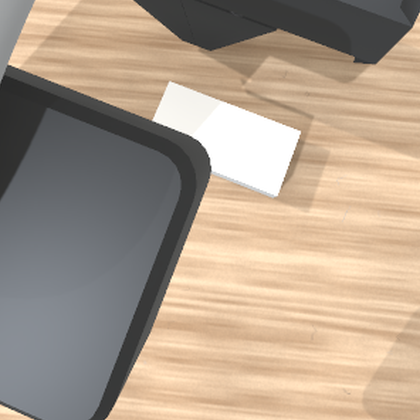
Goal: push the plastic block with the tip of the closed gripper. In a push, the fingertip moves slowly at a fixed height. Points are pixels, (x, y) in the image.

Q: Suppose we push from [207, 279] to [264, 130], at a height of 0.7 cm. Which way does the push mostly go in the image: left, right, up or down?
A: up

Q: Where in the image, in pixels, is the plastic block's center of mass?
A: [221, 140]

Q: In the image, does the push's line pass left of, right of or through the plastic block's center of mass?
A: Right of it

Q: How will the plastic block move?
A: It slides, and turns counterclockwise by about 45° (seen from above).
